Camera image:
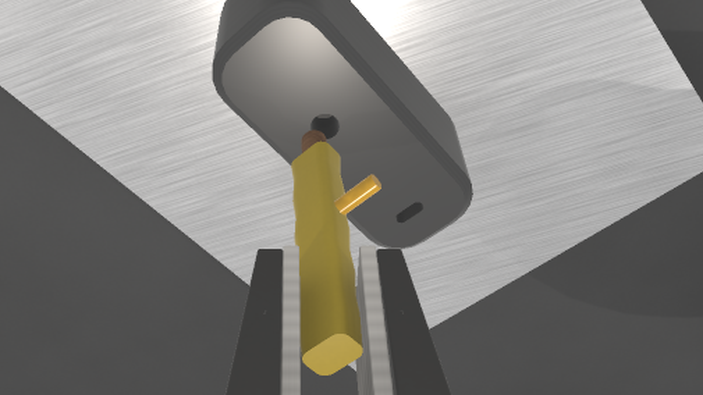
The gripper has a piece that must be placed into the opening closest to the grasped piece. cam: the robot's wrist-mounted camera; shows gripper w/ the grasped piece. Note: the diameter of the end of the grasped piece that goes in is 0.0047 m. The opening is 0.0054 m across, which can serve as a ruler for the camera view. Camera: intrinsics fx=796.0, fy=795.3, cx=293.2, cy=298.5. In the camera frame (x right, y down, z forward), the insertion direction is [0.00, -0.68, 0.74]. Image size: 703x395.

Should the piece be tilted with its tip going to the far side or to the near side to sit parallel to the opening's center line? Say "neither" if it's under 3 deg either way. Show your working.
If it were straight, the piece would be seen about 31° from end-on
It's seen about 30° from end-on
Its rear end leans 31 - 30 = 1° to the near side, so its tip points to the far side
Final answer: neither
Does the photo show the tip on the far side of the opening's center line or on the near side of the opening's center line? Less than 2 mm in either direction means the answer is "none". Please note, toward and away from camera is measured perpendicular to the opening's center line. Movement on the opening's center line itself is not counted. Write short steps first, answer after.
Tip at (313, 140), opening at (324, 126)
Gap along the axis ≈ 0.2 mm
Pushed straight in, it lands at (313, 140)
Its miss has a component of 12.8 px to the far side
Scale that way ≈ 4.7 px/mm
Offset = 12.8 / 4.7 = 2.7 mm
Final answer: Far side
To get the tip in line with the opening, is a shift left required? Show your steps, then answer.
Tip at (313, 140), opening at (324, 126)
Gap along the axis ≈ 0.2 mm
Pushed straight in, it lands at (313, 140)
Its miss has a component of 11.7 px left
Scale that way ≈ 5.36 px/mm
Offset = 11.7 / 5.36 = 2.2 mm
Final answer: No
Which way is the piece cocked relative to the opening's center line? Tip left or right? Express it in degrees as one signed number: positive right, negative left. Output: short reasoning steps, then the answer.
Tip at (313, 140)
50 mm back along its center line: (329, 323)
If it were straight, that would be at (320, 327)
The difference has a component of 9.5 px right
At about 7.1 px/mm, that's 9.5 / 7.1 = 1.3 mm
Its rear end leans asin(1.3 / 50) = 1° that way, so its tip points left
Final answer: -1
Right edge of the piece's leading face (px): (326, 139)
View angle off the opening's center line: 30 deg
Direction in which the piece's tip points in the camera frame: [-0.03, -0.66, 0.75]
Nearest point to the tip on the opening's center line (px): (324, 127)
